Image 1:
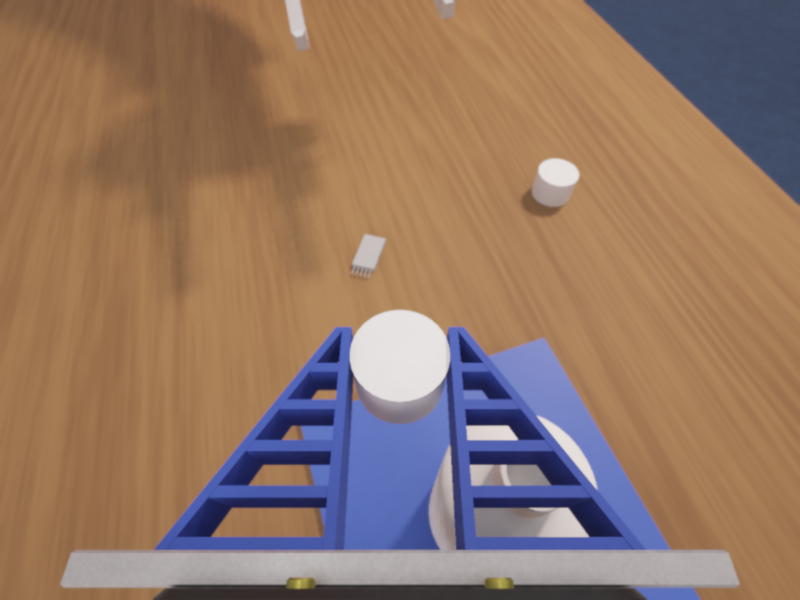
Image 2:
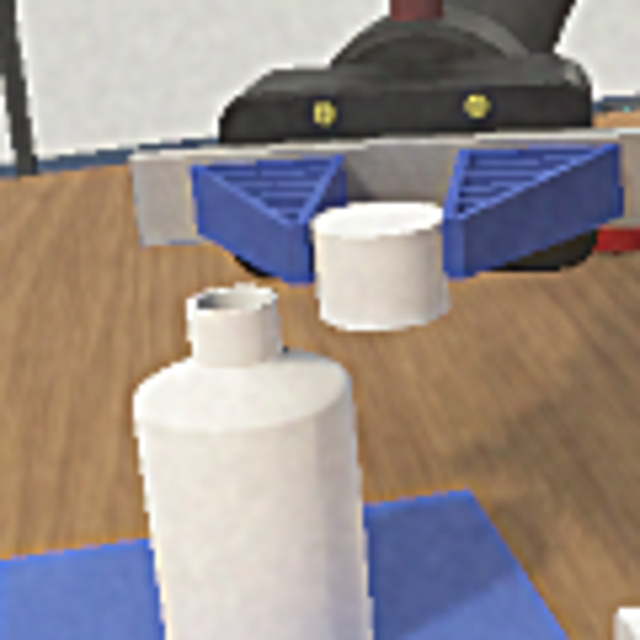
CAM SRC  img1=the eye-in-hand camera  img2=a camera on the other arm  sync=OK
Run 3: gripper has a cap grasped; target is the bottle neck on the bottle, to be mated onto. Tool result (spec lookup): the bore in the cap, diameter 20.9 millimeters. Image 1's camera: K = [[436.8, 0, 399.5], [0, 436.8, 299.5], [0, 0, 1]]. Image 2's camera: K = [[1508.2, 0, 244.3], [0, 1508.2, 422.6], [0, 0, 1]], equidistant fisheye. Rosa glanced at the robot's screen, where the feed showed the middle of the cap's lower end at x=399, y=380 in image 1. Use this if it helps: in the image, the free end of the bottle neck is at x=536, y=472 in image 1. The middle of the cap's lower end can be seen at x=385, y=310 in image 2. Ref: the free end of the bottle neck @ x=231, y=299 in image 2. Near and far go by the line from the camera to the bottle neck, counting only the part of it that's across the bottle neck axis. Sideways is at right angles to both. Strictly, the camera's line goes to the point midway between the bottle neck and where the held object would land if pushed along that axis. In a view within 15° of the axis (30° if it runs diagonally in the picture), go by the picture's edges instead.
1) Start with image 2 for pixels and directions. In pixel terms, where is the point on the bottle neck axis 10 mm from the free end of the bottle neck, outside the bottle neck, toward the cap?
x=226, y=254

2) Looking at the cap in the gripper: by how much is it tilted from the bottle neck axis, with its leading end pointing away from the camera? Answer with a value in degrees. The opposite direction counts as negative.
0.0

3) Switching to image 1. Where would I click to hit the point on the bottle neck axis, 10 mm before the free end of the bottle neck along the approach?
x=547, y=464

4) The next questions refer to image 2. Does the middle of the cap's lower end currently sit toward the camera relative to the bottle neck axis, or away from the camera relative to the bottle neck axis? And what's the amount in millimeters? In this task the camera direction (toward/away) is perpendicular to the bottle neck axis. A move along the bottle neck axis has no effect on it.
Toward, 31.2 mm

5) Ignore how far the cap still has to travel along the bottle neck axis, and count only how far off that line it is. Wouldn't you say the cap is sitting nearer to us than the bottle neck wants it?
Yes

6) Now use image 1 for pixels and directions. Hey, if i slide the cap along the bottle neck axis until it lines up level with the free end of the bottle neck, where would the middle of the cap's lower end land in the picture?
x=399, y=386

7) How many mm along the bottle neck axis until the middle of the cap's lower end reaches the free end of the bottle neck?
4.2 mm

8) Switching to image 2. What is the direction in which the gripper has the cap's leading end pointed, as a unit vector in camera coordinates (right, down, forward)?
[0.11, 0.92, 0.37]

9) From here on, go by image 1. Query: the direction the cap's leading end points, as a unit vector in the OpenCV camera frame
[0.00, 0.54, 0.84]

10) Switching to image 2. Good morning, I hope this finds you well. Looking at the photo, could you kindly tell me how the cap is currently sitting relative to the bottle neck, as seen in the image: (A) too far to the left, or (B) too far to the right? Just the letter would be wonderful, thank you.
B

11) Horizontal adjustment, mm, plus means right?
-31.2 mm

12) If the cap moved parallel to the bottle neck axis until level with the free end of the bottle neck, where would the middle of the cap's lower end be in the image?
x=386, y=330

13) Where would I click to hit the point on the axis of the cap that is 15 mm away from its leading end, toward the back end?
x=379, y=236

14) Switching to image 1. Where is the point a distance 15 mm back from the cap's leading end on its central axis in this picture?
x=399, y=359
